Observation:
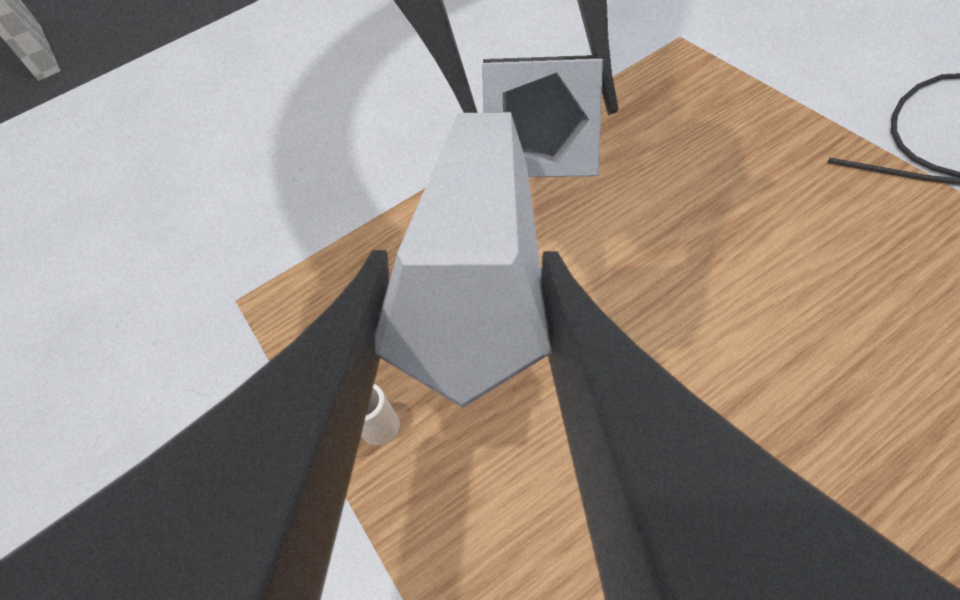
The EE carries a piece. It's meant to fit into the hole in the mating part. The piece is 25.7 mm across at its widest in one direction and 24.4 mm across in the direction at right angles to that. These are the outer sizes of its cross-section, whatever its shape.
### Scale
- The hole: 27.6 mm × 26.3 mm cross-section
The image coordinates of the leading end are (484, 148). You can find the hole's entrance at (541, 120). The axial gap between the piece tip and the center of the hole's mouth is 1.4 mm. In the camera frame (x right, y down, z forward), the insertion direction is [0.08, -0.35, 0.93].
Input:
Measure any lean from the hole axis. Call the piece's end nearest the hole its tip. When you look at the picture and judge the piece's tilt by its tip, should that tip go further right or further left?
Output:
The tip should go further right.

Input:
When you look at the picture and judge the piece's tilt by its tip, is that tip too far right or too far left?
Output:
The tip is too far left.

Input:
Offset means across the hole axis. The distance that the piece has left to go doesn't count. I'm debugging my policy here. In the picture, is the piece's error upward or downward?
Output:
Downward

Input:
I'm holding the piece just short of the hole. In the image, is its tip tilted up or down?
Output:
Up

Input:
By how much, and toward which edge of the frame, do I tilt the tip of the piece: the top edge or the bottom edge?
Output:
5° toward the bottom edge

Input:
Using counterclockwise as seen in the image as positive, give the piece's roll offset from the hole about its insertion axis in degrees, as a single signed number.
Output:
-19

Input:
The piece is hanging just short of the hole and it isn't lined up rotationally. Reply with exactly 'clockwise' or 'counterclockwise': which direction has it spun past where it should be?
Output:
clockwise

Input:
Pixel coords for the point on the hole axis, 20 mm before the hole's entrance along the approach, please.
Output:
(542, 126)

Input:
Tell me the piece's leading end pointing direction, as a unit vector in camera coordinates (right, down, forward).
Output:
[0.04, -0.43, 0.90]

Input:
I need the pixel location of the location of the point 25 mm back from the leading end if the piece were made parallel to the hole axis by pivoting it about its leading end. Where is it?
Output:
(478, 160)

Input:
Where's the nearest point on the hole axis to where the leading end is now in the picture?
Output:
(541, 121)
